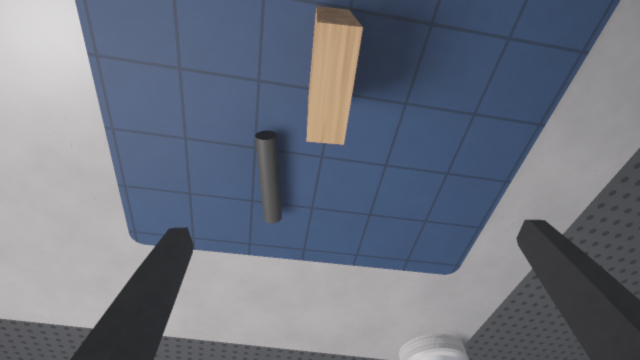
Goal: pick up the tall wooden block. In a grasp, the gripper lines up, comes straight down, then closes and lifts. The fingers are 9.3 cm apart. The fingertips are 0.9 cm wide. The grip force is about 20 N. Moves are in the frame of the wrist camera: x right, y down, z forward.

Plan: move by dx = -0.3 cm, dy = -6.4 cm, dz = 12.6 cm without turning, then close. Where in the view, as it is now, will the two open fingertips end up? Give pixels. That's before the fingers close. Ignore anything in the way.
(261, 109) and (398, 106)

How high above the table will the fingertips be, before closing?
2.7 cm

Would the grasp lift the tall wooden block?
Yes.
